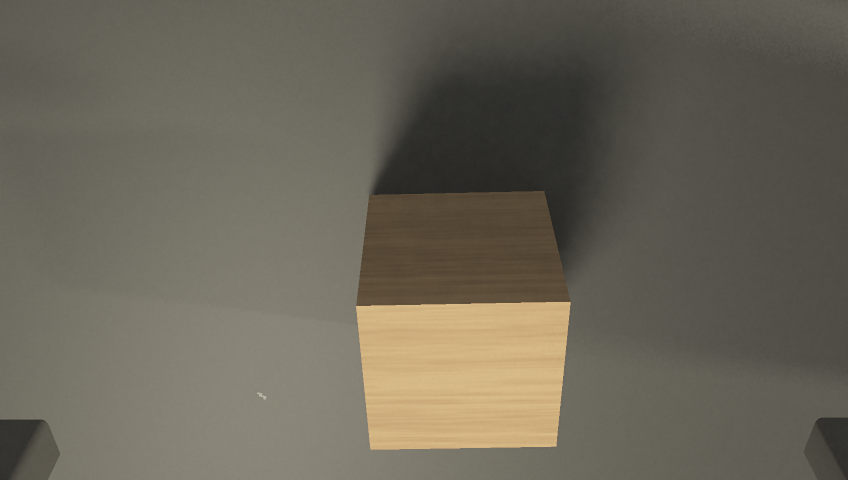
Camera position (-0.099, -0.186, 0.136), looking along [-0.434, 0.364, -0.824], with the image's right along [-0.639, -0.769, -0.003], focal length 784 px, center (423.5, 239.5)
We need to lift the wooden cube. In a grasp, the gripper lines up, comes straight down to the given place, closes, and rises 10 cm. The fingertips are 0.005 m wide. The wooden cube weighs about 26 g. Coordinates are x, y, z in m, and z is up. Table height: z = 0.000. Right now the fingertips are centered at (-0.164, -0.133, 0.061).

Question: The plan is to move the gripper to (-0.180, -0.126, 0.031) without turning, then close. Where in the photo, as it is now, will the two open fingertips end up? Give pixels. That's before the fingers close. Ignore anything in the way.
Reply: (171, 371) and (746, 369)

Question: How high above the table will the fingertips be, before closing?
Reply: 0.031 m

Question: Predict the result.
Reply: It's held firmly, and lifts cleanly.

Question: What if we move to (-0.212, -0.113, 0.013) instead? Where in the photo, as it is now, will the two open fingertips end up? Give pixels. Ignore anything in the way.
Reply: (264, 424) and (731, 422)

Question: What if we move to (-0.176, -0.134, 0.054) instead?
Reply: (143, 435) and (830, 434)

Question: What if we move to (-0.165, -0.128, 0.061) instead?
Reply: (37, 454) and (774, 452)

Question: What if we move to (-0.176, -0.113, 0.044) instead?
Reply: (80, 447) and (686, 445)
